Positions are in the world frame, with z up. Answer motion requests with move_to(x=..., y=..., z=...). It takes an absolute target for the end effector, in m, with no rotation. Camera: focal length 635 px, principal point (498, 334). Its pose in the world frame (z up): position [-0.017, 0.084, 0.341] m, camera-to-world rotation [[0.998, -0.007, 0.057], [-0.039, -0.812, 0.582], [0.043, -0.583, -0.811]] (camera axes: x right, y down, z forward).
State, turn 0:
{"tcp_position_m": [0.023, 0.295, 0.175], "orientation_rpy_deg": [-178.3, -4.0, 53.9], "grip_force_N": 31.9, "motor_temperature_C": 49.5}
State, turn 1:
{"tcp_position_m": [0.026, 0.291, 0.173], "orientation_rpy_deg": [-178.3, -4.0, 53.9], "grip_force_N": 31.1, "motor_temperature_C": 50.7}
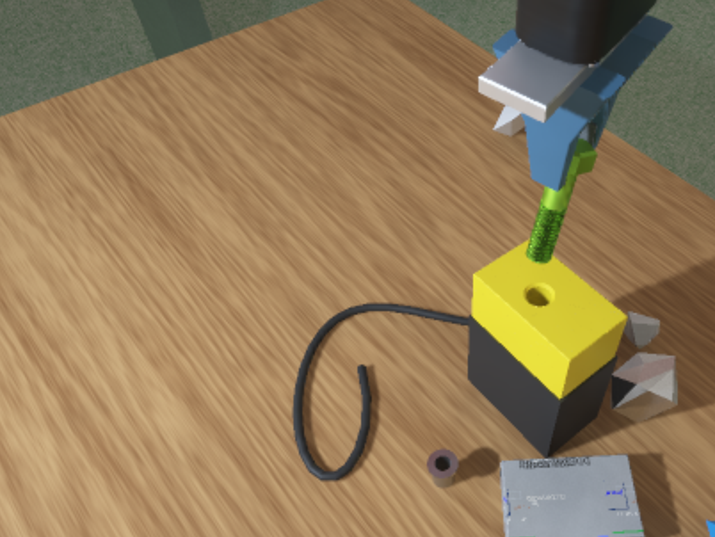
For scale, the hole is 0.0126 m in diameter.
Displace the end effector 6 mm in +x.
move_to(x=0.032, y=0.291, z=0.173)
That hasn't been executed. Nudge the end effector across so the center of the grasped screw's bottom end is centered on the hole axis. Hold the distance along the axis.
move_to(x=0.030, y=0.294, z=0.173)
